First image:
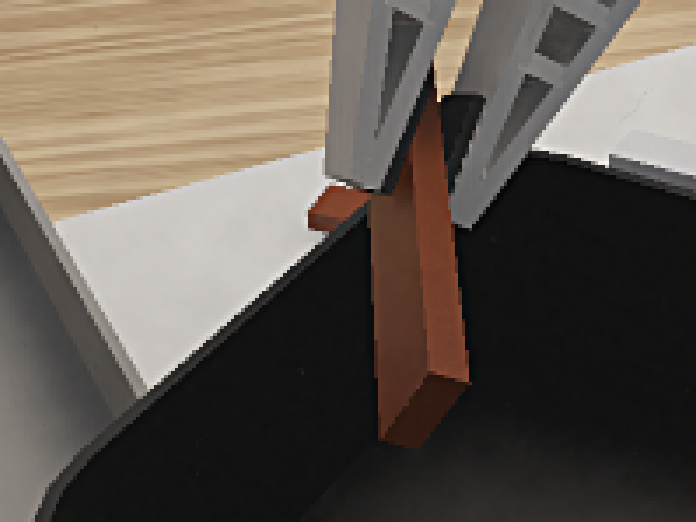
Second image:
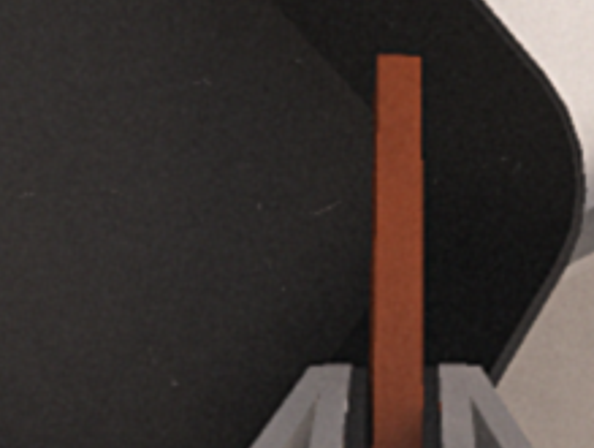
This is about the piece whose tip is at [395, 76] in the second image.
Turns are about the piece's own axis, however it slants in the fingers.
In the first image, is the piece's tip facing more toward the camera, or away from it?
toward
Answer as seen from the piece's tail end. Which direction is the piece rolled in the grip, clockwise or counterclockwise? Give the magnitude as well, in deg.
5 deg clockwise
